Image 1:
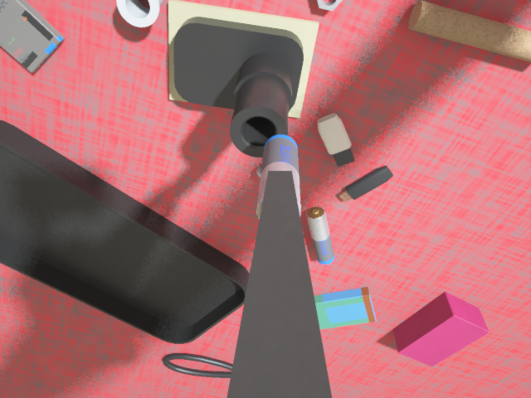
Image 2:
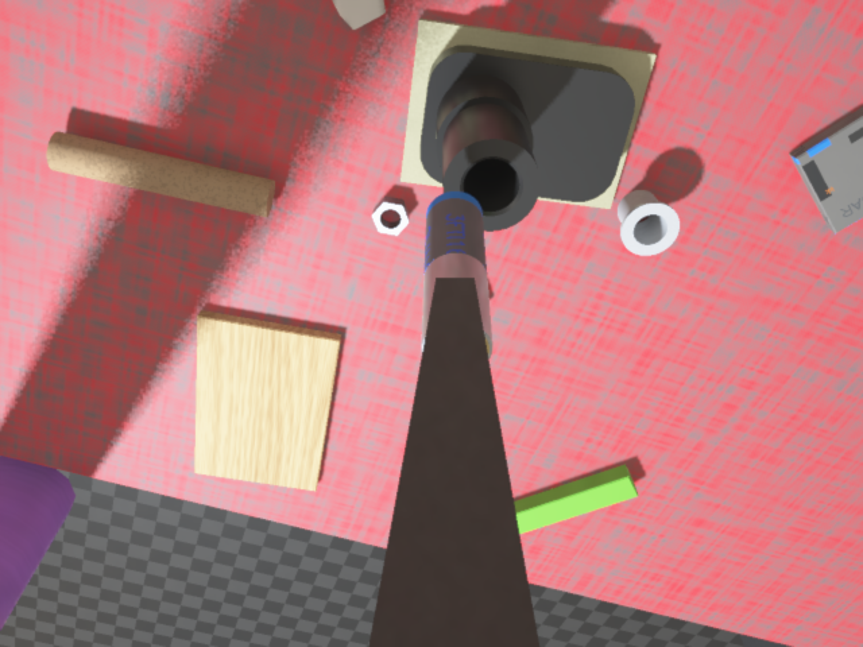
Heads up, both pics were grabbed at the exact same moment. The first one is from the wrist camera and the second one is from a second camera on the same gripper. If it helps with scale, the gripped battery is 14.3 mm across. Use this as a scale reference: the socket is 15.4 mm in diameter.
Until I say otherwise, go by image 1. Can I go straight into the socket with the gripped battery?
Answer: No. Tilt the gripped battery's back end 8 degrees farther from the camera, pivoting on its tip. Shift the gripped battery 10.3 mm left and 1.9 mm farther from the camera. Then push it straight in.
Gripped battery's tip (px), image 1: [280, 150]
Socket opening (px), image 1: [258, 133]
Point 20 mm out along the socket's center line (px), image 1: [255, 156]
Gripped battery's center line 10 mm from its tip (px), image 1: [280, 160]
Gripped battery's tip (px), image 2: [454, 215]
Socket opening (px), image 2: [491, 187]
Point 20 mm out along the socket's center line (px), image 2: [496, 217]
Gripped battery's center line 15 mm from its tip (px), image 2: [455, 249]
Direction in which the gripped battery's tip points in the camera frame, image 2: [0.01, -0.66, 0.75]
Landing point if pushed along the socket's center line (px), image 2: [453, 191]
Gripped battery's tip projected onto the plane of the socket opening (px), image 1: [281, 131]
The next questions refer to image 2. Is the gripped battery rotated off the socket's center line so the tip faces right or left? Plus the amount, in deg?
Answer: 1 degree right
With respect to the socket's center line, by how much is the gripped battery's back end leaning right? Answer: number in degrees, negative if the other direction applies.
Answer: -1
